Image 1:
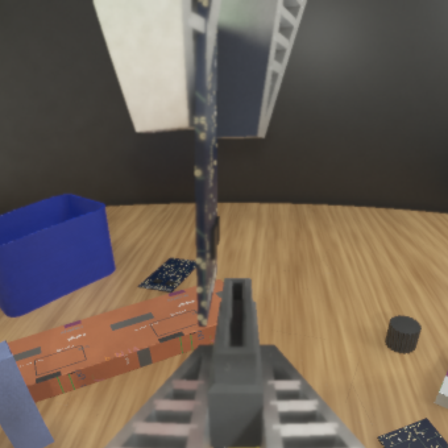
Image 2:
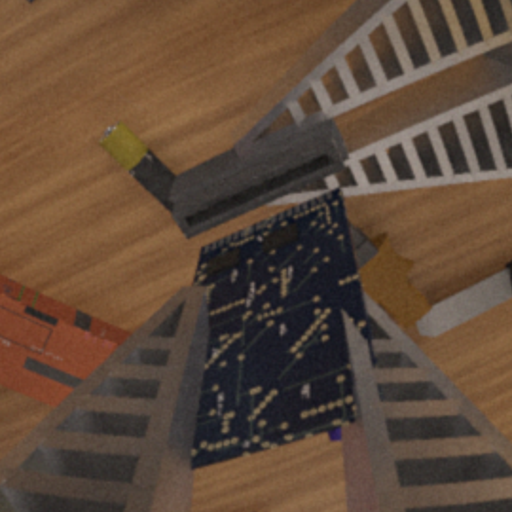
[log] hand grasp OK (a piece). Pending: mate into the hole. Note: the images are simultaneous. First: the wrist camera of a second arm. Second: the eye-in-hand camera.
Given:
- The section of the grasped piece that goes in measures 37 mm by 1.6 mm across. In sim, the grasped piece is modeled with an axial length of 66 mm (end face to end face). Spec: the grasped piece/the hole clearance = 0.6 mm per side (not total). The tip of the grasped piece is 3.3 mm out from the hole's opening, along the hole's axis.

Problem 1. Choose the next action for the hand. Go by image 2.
Shift the piece 3.3 mm to the left and 5.3 mm toward the viewer. Then push it straight in.

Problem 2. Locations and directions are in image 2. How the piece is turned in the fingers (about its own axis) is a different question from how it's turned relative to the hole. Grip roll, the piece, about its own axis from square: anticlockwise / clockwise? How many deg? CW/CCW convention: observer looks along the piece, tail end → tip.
anticlockwise, 27 degrees
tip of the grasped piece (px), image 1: (209, 293)
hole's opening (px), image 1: (236, 306)
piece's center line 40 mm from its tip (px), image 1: (209, 115)
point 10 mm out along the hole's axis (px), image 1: (236, 265)
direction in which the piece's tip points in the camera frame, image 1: [-0.01, 0.93, 0.36]
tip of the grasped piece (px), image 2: (269, 219)
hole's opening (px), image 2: (256, 193)
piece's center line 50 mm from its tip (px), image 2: (263, 370)
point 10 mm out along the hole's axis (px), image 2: (255, 213)
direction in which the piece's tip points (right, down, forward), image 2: [-0.01, -0.50, 0.87]
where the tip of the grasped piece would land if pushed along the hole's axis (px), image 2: (269, 213)
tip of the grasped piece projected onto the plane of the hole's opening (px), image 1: (210, 307)
